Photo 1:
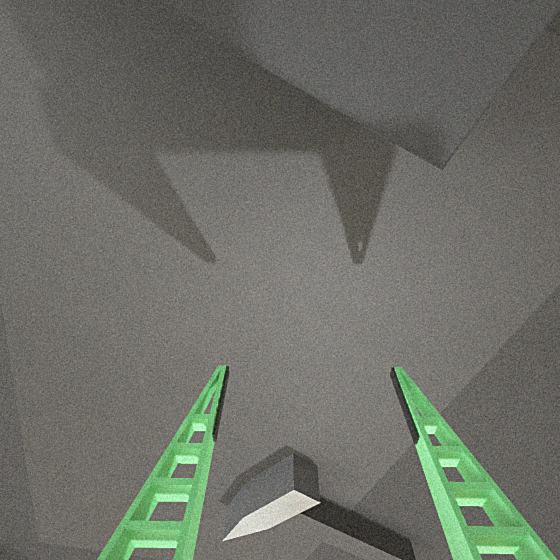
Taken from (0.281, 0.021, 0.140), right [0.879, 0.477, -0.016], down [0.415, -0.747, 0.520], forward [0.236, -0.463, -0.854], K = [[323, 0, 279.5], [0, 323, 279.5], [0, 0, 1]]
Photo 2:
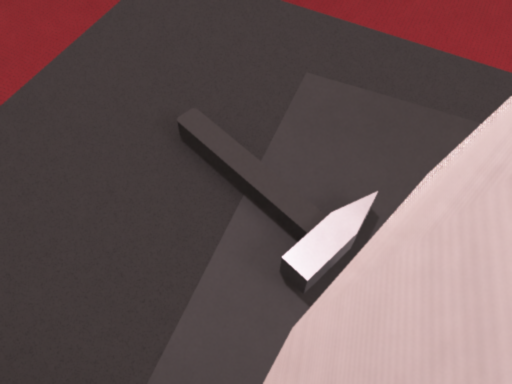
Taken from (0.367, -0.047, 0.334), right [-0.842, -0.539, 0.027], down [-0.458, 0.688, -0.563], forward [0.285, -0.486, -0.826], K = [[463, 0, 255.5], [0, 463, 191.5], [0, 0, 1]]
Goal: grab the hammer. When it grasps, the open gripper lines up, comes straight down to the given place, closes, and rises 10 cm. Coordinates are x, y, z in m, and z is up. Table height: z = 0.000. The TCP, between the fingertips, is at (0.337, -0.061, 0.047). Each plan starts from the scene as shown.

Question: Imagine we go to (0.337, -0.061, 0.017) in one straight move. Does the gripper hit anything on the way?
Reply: No.

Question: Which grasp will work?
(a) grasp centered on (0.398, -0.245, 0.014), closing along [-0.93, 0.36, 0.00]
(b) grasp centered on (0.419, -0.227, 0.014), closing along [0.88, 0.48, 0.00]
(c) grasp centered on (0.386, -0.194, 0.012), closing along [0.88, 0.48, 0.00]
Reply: (a)

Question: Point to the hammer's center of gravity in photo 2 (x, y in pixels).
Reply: (318, 235)

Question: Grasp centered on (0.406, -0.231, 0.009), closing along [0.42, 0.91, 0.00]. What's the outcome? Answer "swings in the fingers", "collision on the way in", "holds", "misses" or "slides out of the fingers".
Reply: collision on the way in

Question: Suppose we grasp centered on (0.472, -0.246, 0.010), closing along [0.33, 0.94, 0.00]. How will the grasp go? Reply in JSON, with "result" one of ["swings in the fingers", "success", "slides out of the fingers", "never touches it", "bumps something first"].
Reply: {"result": "swings in the fingers"}

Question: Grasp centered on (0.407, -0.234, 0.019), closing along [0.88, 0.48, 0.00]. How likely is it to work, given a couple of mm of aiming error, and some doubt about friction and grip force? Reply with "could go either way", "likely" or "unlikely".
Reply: could go either way
